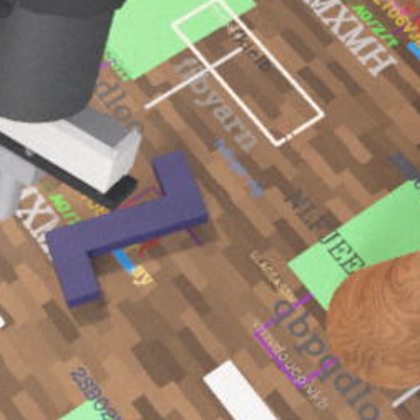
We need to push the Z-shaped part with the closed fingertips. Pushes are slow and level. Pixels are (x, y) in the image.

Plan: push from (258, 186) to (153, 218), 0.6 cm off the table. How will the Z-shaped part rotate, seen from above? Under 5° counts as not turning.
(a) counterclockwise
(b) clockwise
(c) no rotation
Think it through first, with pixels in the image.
In the image, it goes mostly left.
The center of mass is at (126, 227).
The push's line passes through the center of mass.
Pushing left, through the center of mass, slides it with almost no turn.
Answer: c
